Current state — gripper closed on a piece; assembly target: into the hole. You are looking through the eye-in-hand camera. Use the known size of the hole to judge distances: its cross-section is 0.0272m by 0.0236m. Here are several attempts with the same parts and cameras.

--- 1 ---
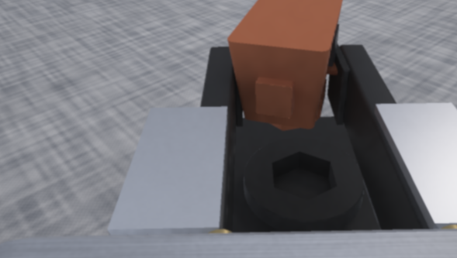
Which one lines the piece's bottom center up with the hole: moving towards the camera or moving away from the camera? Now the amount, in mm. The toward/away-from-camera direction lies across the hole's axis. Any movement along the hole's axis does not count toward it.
Away, 2.9 mm
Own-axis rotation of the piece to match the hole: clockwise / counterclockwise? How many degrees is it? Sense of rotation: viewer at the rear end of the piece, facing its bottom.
Counterclockwise, 16°
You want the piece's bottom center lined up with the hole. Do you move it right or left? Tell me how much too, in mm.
Right, 6.5 mm
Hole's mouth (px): (303, 174)

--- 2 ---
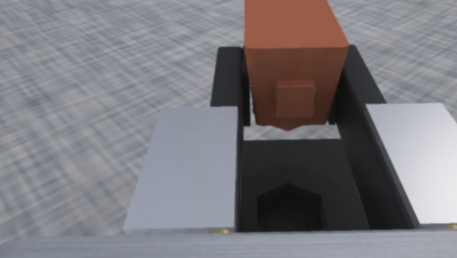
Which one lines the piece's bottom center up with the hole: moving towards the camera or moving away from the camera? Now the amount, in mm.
Towards, 17.0 mm
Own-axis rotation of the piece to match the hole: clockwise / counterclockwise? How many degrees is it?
0°
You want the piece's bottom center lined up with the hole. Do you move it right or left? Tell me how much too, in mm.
Right, 3.3 mm
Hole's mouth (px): (291, 210)

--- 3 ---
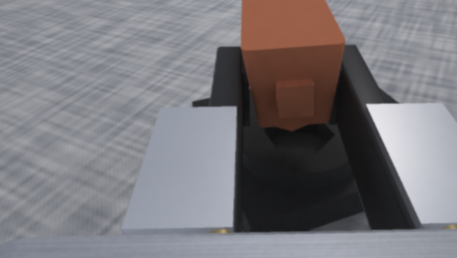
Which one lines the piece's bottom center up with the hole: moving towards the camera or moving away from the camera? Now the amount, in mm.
Away, 7.9 mm
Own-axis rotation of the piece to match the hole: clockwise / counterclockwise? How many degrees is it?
Counterclockwise, 20°
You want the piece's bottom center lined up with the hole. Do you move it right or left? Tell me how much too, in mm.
Right, 3.5 mm
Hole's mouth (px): (298, 132)

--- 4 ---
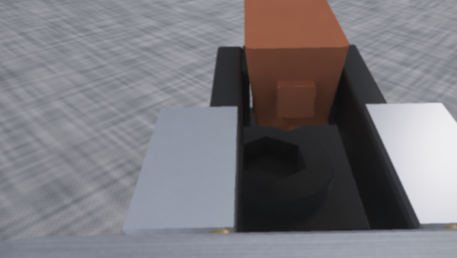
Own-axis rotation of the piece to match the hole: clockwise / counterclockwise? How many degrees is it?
Counterclockwise, 5°
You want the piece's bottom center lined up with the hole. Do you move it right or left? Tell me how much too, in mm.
Left, 3.3 mm
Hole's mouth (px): (271, 157)

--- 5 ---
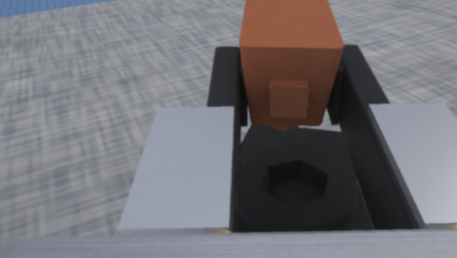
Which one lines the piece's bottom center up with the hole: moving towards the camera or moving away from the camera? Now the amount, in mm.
Towards, 0.8 mm
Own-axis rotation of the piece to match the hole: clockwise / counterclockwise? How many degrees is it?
Clockwise, 14°
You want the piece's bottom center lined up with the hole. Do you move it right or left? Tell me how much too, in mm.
Right, 3.7 mm
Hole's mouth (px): (294, 181)

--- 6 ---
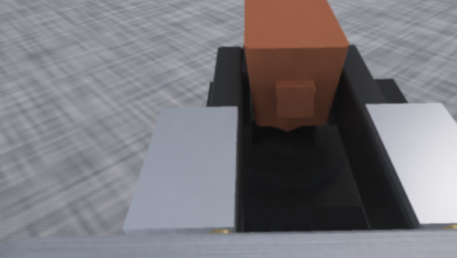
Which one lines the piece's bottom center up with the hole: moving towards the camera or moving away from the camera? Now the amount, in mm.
0.0 mm
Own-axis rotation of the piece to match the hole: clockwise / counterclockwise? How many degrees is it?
0°
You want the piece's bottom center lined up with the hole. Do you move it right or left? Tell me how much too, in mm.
0.0 mm
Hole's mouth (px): (284, 131)

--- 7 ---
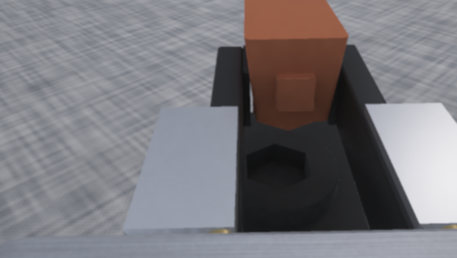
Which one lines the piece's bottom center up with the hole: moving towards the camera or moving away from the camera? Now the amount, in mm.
Away, 3.3 mm
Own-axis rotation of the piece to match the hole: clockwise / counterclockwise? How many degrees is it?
Counterclockwise, 1°
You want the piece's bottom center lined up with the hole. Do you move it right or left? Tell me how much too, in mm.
Left, 2.6 mm
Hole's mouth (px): (277, 165)

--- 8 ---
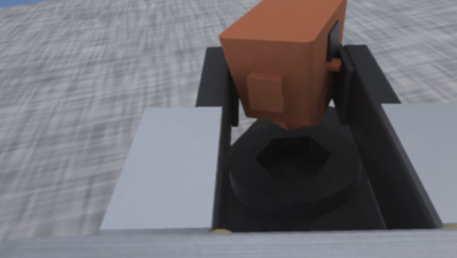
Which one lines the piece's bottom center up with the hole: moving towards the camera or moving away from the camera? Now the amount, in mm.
Towards, 3.7 mm
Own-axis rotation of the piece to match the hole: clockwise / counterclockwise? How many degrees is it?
Clockwise, 8°
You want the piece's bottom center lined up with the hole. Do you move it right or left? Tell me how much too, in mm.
Left, 2.1 mm
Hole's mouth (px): (293, 156)
